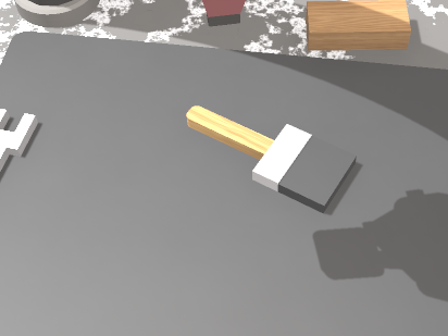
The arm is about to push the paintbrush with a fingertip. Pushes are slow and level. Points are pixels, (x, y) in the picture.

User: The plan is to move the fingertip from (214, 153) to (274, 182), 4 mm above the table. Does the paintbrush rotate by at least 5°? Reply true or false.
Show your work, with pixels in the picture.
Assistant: In the picture, it goes mostly right.
The center of mass is at (279, 155).
The push's line passes below the center of mass.
Pushing right, below the center of mass, turns it counterclockwise.
Answer: true
